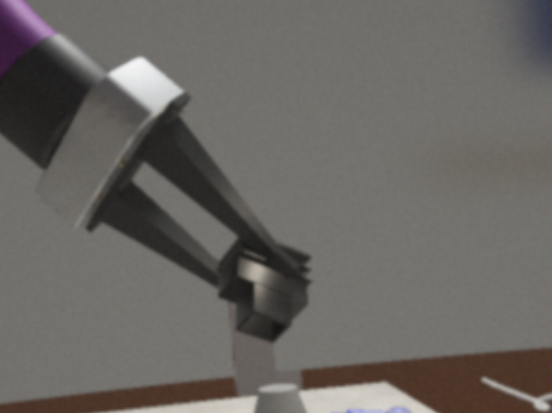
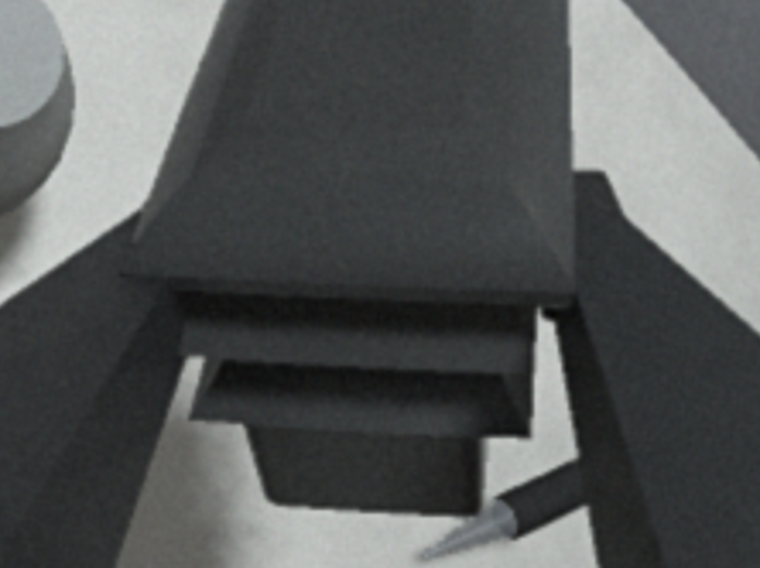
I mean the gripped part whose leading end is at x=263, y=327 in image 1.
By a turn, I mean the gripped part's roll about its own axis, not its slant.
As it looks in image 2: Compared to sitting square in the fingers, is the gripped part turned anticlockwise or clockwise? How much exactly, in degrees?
4° clockwise
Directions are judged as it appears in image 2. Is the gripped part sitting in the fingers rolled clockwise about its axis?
yes
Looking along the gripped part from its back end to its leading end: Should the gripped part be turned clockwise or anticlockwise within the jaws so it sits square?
anticlockwise
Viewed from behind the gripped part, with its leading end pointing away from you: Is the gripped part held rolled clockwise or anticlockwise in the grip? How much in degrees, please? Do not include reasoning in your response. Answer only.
4° clockwise
